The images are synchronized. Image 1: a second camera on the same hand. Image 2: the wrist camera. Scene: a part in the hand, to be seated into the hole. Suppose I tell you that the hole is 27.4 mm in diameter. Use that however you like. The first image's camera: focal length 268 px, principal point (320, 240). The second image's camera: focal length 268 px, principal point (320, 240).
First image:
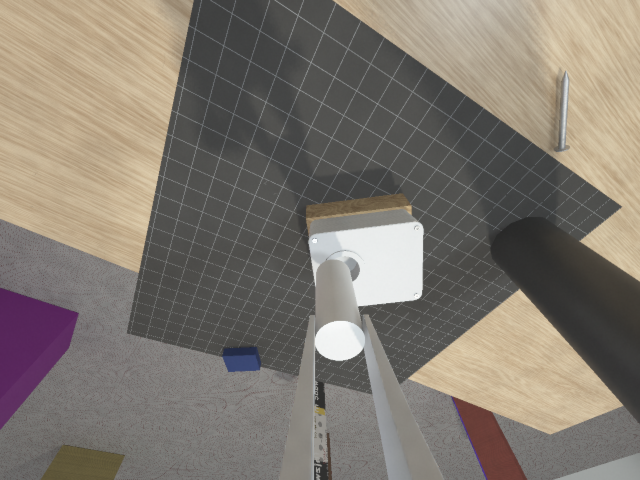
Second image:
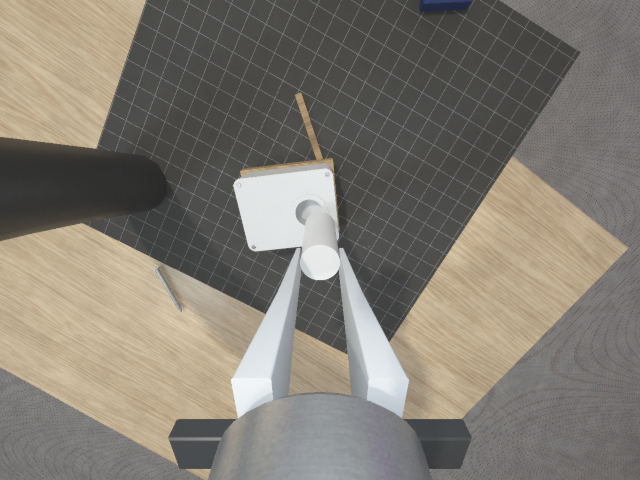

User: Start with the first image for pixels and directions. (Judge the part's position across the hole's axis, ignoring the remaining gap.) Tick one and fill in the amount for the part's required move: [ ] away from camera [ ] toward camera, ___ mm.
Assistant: Away from camera, 7.7 mm
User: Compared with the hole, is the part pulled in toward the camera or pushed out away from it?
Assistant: Pulled in
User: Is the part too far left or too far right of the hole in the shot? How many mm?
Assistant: Left, 9.5 mm
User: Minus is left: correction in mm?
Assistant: 9.5 mm
